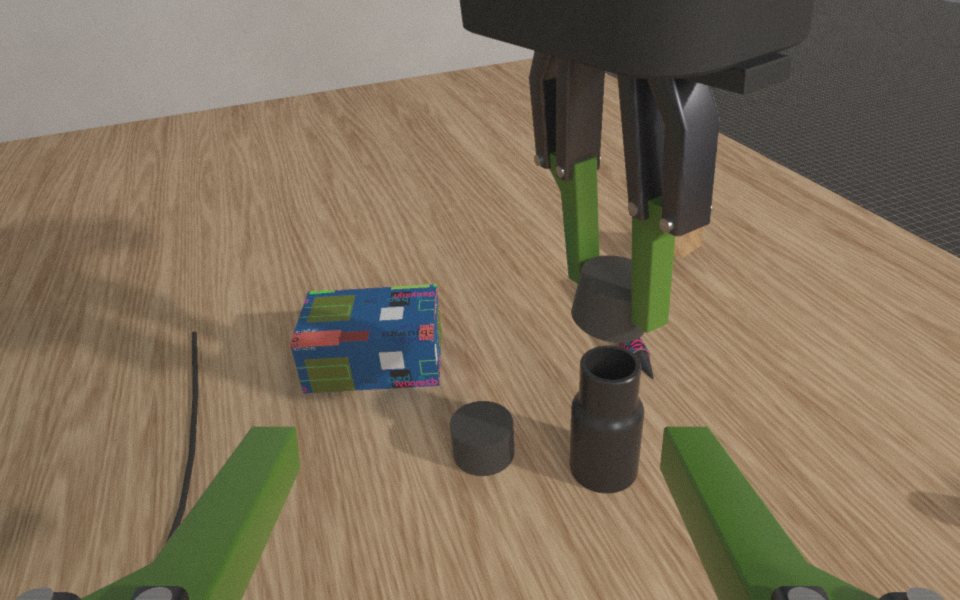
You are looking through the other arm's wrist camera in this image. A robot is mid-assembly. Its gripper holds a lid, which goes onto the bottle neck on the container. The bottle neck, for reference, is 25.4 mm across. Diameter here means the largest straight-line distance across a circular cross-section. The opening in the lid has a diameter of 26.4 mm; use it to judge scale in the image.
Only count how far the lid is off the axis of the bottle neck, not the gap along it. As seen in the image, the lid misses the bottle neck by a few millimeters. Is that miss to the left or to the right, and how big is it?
To the left, 2.0 mm
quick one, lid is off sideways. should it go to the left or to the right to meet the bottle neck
to the right
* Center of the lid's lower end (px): [608, 318]
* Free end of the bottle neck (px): [610, 363]
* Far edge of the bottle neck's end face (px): [611, 345]
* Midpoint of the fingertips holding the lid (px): [615, 298]
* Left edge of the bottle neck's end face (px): [581, 361]
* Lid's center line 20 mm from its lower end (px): [620, 277]
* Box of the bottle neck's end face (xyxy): [581, 345, 640, 382]
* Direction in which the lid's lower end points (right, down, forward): [-0.12, 0.80, 0.59]
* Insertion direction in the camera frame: [0.06, 0.82, 0.56]
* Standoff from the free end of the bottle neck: 24.0 mm
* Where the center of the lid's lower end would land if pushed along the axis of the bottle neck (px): [605, 365]
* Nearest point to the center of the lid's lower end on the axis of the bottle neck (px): [613, 316]
